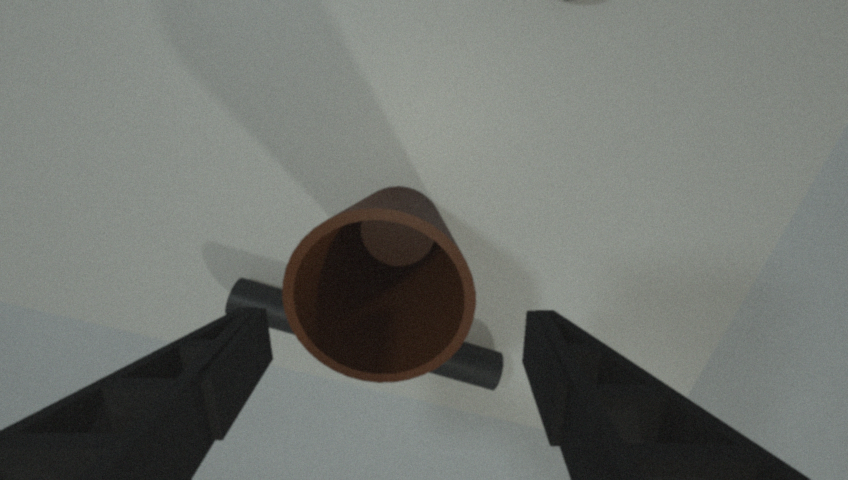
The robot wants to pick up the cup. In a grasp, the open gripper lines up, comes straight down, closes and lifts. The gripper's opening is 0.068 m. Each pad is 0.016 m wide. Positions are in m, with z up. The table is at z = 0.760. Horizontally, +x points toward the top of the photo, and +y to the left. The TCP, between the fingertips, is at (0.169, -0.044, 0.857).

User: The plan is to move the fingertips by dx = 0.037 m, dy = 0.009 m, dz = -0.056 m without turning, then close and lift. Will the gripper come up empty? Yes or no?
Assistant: Yes
